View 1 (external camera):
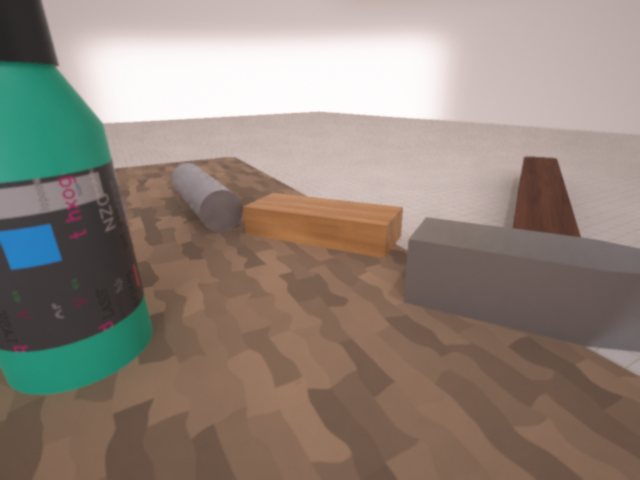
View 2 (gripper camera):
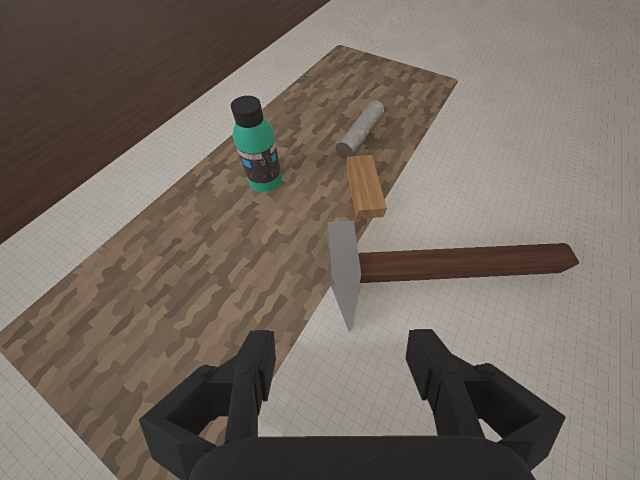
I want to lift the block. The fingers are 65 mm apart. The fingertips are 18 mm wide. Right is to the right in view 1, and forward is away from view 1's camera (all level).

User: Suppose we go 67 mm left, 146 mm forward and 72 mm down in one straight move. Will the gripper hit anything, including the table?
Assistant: No.
